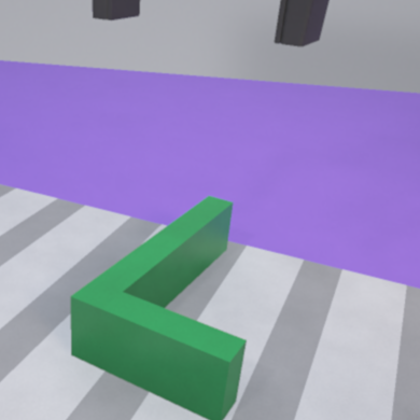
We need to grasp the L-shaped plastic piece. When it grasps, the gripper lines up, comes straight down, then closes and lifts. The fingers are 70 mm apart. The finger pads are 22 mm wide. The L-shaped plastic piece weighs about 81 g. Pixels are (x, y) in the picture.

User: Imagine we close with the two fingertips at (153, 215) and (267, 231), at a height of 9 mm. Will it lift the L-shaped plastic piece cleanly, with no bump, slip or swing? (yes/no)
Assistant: no
